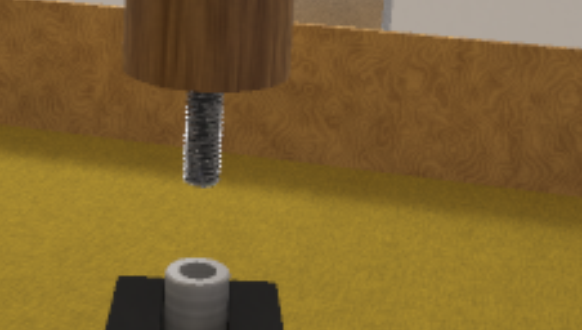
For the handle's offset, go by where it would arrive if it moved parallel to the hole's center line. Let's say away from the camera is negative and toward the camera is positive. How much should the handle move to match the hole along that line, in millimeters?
-3 mm
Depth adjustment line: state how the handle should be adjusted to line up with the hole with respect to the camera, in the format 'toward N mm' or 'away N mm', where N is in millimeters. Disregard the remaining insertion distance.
away 3 mm
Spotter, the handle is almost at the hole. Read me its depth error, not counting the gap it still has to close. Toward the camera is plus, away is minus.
+3 mm
